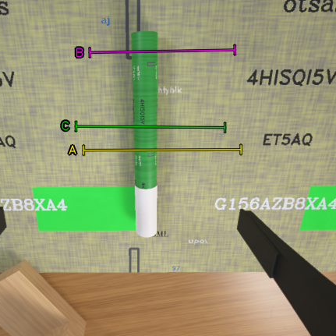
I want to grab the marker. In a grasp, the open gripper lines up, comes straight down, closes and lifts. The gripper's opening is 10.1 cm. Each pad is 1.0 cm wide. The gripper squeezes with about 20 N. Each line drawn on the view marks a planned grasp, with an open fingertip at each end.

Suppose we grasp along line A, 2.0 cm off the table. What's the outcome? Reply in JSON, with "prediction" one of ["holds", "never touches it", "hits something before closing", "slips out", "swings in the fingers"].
{"prediction": "never touches it"}
